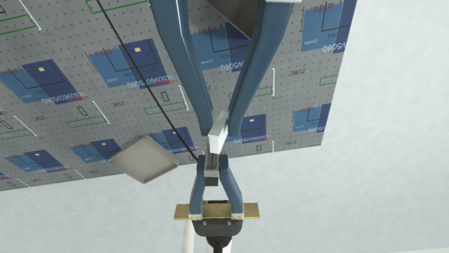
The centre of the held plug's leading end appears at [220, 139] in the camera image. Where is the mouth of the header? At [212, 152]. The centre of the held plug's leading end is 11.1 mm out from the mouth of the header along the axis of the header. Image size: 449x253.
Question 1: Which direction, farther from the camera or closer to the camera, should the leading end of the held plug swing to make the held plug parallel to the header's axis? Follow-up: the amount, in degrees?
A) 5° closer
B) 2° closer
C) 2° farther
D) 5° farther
D
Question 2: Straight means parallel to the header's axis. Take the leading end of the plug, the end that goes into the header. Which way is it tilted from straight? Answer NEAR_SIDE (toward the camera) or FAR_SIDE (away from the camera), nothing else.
NEAR_SIDE
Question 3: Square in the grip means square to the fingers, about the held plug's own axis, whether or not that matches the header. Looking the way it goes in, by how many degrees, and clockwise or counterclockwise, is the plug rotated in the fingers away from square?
It's rotated 15° clockwise away from square.
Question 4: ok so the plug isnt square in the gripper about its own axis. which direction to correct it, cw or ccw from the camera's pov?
ccw
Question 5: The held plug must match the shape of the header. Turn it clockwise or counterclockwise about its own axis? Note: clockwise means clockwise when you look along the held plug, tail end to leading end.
Counterclockwise
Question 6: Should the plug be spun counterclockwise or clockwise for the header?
Counterclockwise
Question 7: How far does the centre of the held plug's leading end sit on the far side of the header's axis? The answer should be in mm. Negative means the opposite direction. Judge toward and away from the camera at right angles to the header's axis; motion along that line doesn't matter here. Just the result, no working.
+5.1
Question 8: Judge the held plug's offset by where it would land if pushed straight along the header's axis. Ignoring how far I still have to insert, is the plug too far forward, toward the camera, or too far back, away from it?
It's too far back.
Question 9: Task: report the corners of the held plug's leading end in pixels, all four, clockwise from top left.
[221, 128], [229, 129], [219, 154], [209, 152]
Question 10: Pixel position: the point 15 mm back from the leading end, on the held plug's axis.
[220, 126]
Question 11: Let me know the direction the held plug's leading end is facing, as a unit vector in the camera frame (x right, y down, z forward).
[-0.01, 0.84, 0.55]
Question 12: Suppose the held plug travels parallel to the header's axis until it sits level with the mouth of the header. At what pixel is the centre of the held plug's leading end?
[220, 148]
